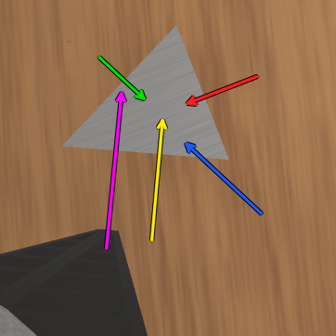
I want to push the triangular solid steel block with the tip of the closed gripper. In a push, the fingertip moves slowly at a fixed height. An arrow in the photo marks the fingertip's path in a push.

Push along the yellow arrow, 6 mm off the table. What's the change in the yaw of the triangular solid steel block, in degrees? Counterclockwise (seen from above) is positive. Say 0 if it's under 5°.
0

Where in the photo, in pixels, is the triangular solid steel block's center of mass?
(161, 112)
